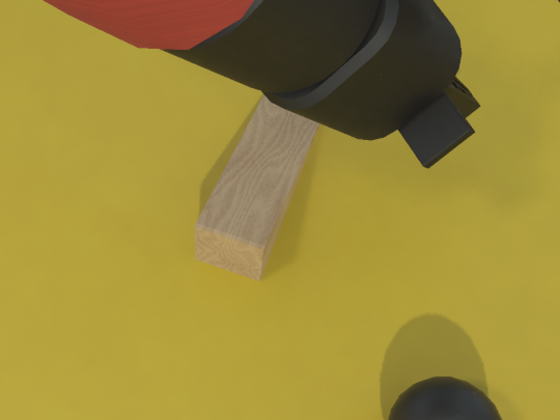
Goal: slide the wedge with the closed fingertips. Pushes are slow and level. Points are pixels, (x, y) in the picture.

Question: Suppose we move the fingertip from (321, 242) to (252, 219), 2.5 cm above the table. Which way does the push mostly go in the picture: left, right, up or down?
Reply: left

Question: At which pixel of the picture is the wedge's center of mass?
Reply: (254, 195)

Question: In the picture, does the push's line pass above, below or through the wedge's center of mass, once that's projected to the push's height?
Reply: Below it

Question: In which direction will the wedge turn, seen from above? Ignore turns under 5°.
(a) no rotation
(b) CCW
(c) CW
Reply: c
